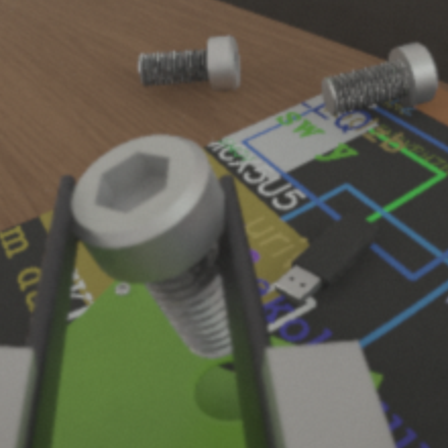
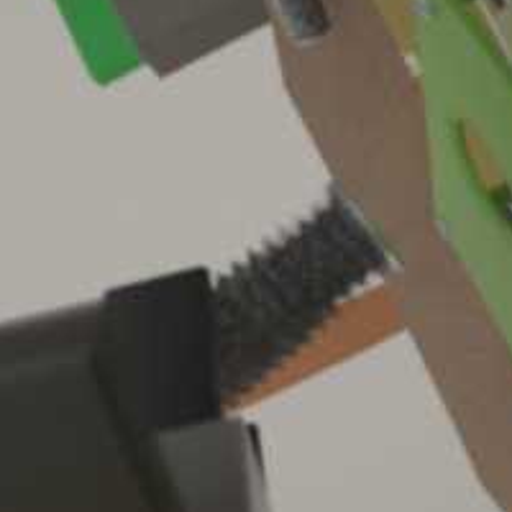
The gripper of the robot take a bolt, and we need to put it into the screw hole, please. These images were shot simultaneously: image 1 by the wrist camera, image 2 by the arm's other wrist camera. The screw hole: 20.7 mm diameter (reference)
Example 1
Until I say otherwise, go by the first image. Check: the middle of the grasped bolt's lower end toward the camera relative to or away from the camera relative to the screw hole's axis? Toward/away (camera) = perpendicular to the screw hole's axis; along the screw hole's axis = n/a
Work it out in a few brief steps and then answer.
The first image: leading end at (220, 327), screw hole at (231, 387)
The second image: leading end at (369, 222), screw hole at (484, 179)
Let g be the gap along the axis, d the offset away from the first image's camera, and s the offset to the right in the first image
s ≈ -0.2 mm
In the first image it looks 16.1 mm out along the axis: 0.57 g + 0.82 d = 16.1
In the second image it looks 20.0 mm out along the axis: 0.97 g + 0.21 d - 0.11 s = 20.0
Solving: g = 19.2 mm, d = 6.3 mm
=> away
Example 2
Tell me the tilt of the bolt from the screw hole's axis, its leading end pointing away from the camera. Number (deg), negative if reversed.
4
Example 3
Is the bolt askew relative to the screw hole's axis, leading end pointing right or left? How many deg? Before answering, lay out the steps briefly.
Leading end at (220, 327)
50 mm back along its center line: (142, 198)
If it were straight, that would be at (191, 173)
The difference has a component of 52.3 px left
At about 4.85 px/mm, that's 52.3 / 4.85 = 10.8 mm
Its rear end leans asin(10.8 / 50) = 12° that way, so its leading end points right
=> right, 12 deg
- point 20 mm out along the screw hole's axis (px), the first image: (224, 343)
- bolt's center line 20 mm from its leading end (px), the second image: (275, 300)
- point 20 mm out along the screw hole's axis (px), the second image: (375, 238)
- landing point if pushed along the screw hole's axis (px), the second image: (470, 169)
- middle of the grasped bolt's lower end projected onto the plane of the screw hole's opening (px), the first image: (227, 370)
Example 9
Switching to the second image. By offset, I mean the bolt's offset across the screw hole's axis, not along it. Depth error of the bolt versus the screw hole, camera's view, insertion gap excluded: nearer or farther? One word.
farther
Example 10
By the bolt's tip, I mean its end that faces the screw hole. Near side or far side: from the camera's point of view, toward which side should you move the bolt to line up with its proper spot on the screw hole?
Near side
